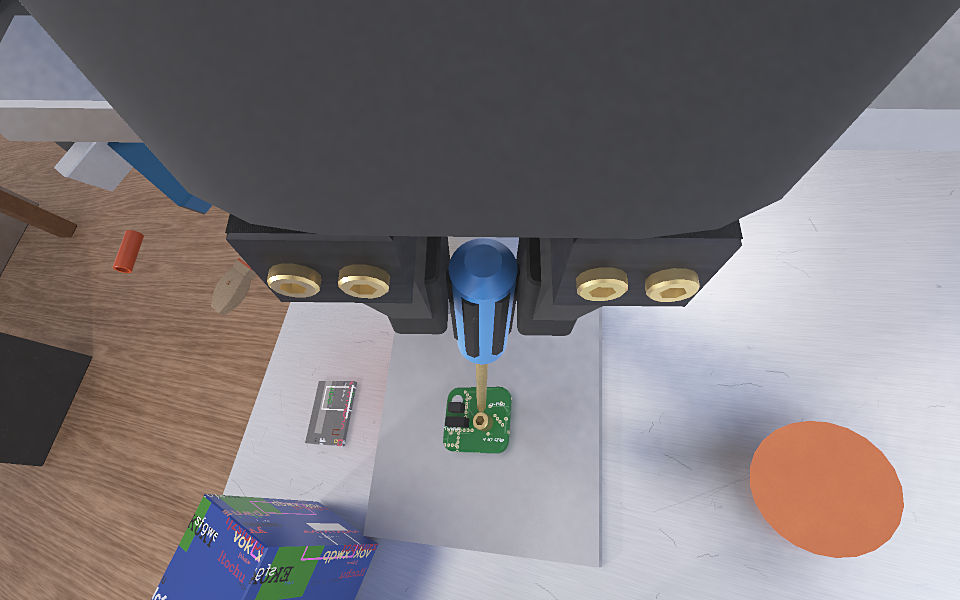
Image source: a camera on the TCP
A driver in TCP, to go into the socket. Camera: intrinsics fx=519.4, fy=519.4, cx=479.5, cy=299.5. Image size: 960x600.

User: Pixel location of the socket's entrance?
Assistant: (479, 420)
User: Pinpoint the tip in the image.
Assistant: (481, 407)
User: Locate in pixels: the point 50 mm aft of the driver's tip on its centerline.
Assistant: (481, 375)
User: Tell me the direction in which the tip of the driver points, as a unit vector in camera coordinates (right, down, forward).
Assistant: [0.00, 0.40, 0.92]
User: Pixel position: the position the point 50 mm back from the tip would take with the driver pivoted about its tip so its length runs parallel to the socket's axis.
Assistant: (414, 378)
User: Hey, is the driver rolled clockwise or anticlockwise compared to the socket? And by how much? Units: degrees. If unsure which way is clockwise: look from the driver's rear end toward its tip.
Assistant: Hard to tell from this view: somewhere between 6° clockwise and 24° anticlockwise. A closer look or another angle would help.
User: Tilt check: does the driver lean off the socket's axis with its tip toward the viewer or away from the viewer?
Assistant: away
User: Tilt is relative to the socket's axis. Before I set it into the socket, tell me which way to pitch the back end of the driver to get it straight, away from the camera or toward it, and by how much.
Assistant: Away from the camera by 24°
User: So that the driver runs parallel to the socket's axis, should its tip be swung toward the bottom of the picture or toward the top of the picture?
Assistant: up
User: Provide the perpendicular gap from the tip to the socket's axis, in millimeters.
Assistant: 5.0 mm
